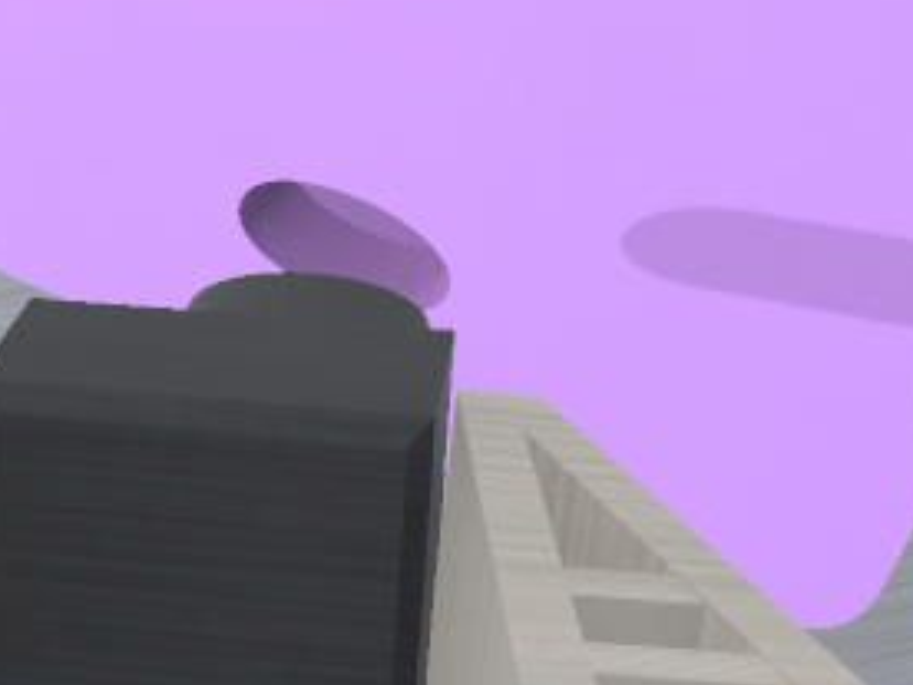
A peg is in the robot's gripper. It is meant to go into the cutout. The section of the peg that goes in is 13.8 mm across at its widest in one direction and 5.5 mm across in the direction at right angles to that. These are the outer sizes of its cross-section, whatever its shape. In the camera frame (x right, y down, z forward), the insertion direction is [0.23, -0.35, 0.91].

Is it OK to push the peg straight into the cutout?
Not yet. Swing the peg's back end 4° left, pivoting on its tip. Twist it 19° clockwise, as seen from its back end. Move the peg 3.3 mm left and 4.0 mm down in the image. Then push it straight in.
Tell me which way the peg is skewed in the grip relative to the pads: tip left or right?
right
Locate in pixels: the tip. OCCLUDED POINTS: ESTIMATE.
[307, 319]
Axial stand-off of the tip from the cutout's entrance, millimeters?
31.9 mm
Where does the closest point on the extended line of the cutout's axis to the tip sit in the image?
[250, 383]
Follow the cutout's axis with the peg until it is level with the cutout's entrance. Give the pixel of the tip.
[393, 191]
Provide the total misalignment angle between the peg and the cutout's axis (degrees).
4°
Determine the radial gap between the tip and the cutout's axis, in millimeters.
5.2 mm
